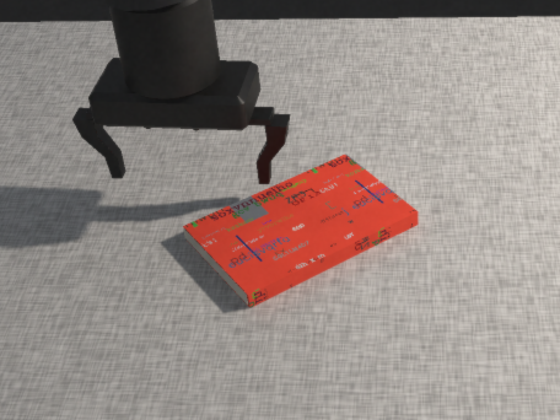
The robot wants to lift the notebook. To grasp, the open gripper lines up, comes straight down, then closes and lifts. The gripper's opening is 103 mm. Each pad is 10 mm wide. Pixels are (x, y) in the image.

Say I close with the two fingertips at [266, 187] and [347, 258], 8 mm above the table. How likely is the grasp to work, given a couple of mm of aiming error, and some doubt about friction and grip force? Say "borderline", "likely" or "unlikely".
likely
